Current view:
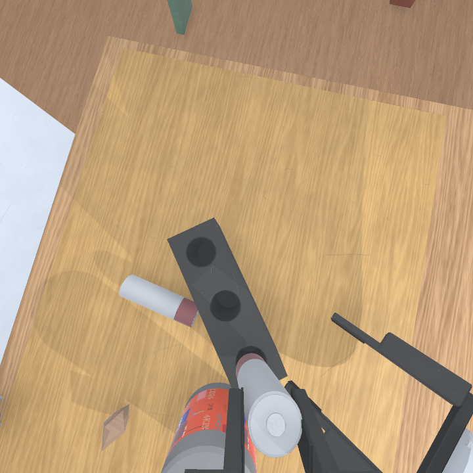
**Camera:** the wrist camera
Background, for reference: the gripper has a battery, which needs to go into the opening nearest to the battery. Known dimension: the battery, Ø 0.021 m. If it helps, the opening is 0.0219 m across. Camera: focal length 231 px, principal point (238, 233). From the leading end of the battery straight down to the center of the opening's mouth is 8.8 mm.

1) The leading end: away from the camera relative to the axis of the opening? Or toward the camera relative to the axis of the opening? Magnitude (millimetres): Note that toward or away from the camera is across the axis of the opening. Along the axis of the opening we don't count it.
away, 1.0 mm
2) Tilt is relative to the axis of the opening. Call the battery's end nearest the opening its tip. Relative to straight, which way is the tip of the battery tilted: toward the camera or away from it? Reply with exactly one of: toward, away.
away
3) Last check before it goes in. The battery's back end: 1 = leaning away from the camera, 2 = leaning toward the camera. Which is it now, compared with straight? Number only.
2
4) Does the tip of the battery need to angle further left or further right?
Further right
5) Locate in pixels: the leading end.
(251, 370)
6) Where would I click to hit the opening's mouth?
(250, 362)
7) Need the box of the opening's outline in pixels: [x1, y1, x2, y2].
[235, 346, 266, 379]
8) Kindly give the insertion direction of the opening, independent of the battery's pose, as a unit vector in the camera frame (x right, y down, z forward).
[0.01, 0.11, 0.99]
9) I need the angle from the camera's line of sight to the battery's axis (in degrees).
16°
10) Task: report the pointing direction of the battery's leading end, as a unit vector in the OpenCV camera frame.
[-0.08, 0.28, 0.96]
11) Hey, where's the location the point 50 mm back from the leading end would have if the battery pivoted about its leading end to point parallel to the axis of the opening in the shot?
(256, 424)
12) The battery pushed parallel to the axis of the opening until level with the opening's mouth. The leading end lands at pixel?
(250, 364)
